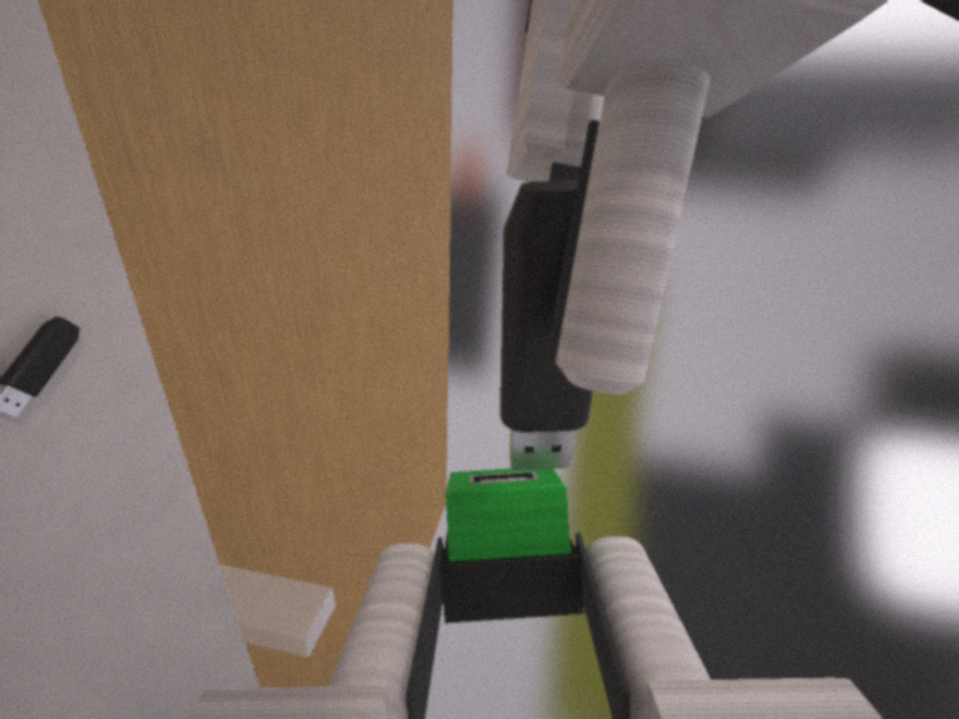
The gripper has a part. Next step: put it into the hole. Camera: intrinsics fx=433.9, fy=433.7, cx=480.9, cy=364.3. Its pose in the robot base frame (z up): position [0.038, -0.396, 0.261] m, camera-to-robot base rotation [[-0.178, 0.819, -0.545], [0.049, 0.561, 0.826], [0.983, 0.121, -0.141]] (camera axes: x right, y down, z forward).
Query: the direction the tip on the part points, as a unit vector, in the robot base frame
[0.39, 0.92, 0.03]
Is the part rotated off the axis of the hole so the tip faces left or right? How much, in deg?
Left, 5°
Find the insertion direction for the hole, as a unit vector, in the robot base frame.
[0.80, 0.57, 0.18]
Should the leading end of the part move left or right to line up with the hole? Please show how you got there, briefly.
Tip at [539, 461], hole at [503, 477]
Gap along the axis ≈ 3.0 mm
Pushed straight in, it lands at [540, 476]
Its miss has a component of 36.7 px right
Scale that way ≈ 4.89 px/mm
Offset = 36.7 / 4.89 = 7.5 mm
Answer: Left
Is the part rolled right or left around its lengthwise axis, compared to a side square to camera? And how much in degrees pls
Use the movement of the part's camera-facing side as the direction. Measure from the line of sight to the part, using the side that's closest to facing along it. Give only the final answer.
Right, 12°
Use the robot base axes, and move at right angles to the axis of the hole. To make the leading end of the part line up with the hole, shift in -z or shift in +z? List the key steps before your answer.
Move right ≈ -7.5 mm, along [-0.19, -0.05, 0.98]
Move away from the camera ≈ 0.4 mm, along [-0.57, 0.82, -0.07]
z: -7.5 × 0.98 + 0.4 × -0.07 = -7.4 mm
Answer: -z
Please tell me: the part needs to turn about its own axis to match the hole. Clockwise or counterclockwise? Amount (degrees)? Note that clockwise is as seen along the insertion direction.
0°
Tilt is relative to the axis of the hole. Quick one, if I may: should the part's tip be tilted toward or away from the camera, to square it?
Toward
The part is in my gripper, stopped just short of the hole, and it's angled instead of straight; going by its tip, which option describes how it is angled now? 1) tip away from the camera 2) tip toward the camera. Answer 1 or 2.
1
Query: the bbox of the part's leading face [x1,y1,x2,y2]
[508, 453, 570, 471]
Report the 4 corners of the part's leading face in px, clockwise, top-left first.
[508, 454], [566, 453], [570, 469], [510, 471]
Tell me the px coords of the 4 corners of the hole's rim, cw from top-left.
[473, 476], [531, 472], [534, 478], [473, 482]
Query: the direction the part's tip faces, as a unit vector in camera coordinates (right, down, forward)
[0.01, 0.84, 0.54]
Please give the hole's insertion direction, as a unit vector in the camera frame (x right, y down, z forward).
[0.06, 1.00, 0.01]
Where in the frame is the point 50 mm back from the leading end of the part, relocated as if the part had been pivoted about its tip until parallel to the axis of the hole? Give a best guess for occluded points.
[524, 216]
